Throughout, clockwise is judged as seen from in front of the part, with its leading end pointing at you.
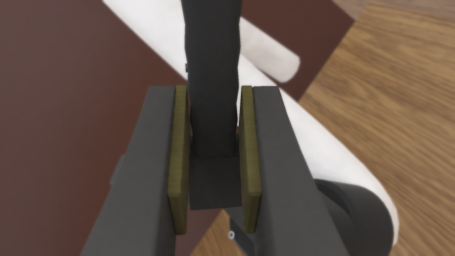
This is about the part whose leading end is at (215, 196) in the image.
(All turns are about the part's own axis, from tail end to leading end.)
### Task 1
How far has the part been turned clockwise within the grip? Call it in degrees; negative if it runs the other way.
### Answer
4
